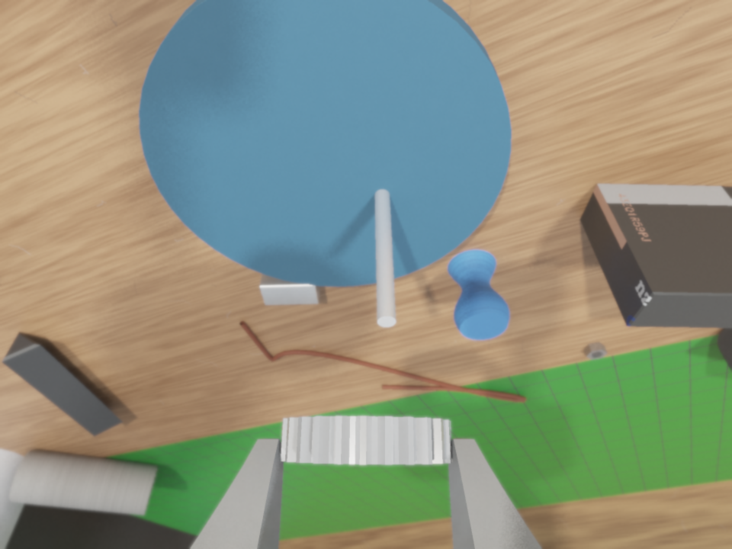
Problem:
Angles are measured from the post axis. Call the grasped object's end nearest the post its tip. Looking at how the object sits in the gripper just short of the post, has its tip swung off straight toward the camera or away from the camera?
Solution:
Its tip has swung 22° toward the camera.

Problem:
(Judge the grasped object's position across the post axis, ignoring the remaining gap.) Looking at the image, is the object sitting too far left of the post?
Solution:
Yes

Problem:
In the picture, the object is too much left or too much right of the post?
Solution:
Too much left

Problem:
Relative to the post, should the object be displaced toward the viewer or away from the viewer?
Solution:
Away from the viewer
